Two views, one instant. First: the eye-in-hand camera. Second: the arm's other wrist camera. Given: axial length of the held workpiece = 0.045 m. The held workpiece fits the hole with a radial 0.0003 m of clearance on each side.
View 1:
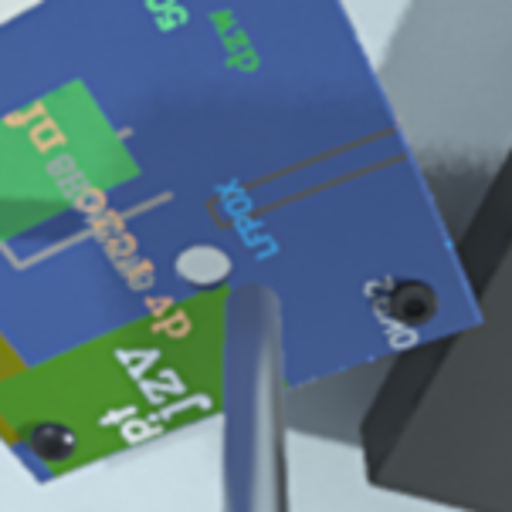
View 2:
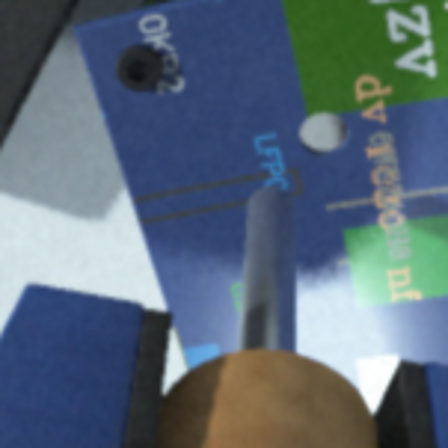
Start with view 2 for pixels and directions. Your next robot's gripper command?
Shift the held workpiece 5.3 mm right and 2.2 mm toward the camera. Then push it straight in.
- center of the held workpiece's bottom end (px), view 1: (252, 305)
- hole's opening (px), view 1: (203, 269)
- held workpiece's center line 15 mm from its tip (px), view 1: (254, 420)
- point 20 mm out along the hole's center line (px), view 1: (195, 401)
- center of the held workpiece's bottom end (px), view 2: (271, 207)
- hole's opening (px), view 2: (324, 135)
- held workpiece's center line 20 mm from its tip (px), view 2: (267, 330)
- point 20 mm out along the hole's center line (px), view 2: (331, 231)
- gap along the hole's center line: 11.6 mm
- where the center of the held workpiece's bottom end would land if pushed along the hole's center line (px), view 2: (273, 154)
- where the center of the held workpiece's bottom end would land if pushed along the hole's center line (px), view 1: (251, 237)
